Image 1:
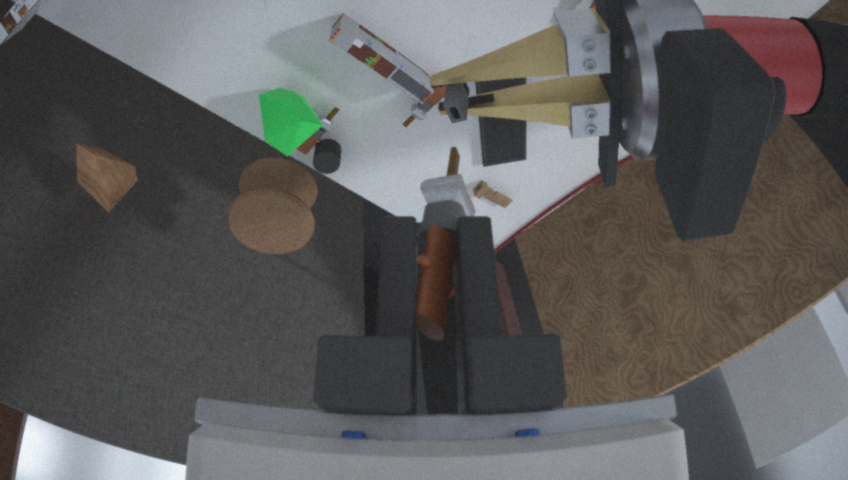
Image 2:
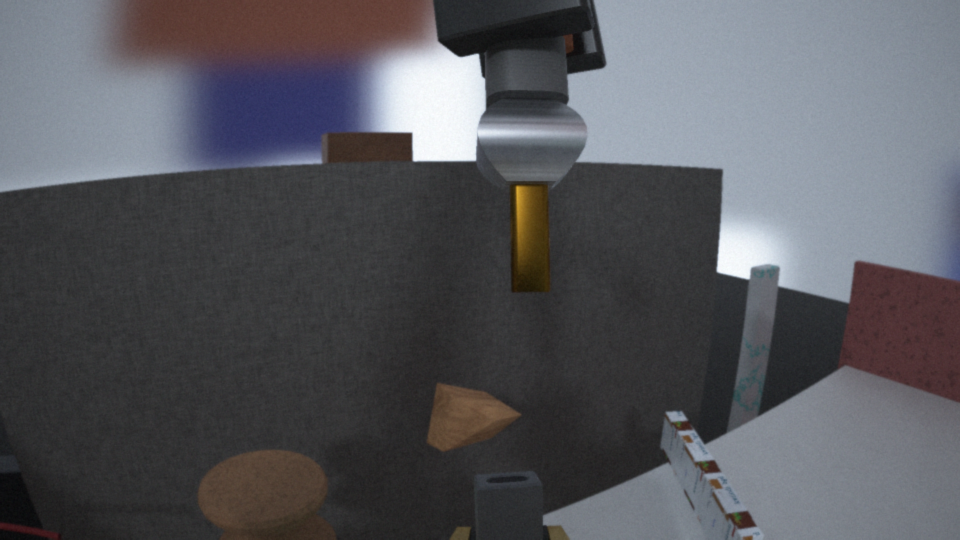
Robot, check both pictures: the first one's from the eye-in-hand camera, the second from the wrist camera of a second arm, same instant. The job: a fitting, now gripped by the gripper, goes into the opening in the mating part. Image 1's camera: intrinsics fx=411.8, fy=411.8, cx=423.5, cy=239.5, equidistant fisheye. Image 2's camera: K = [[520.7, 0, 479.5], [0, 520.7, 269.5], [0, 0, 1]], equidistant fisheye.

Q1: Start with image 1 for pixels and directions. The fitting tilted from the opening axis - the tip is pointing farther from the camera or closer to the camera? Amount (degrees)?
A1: 0.9 degrees farther
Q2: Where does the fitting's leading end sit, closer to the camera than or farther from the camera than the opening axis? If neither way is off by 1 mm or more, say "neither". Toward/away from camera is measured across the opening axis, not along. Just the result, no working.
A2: Closer
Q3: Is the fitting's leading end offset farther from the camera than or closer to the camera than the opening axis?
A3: Closer
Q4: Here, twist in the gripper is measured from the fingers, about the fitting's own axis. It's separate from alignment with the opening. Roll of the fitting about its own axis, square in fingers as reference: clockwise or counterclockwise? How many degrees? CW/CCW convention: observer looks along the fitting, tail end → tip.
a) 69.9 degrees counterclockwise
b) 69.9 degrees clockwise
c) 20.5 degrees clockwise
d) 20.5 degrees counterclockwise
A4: d
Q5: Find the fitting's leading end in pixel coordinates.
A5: (455, 152)
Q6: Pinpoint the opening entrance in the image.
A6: (455, 113)
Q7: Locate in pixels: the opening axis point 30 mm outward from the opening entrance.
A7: (447, 166)
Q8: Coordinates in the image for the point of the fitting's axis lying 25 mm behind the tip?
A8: (447, 208)
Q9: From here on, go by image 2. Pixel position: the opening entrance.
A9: (507, 478)
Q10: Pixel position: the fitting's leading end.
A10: (531, 292)
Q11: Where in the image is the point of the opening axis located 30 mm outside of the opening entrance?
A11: (501, 278)
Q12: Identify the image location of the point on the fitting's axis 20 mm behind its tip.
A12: (527, 152)
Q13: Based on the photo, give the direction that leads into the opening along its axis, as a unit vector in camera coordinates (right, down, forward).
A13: [0.03, 1.00, -0.06]
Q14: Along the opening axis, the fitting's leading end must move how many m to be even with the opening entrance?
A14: 0.0279 m
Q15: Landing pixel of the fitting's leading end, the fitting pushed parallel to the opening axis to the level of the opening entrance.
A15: (535, 485)
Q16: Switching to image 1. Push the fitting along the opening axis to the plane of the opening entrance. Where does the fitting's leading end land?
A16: (461, 104)
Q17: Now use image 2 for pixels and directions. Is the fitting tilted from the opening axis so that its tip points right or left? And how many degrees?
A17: 1.2 degrees left
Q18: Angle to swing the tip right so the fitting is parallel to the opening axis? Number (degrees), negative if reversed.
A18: 1.2
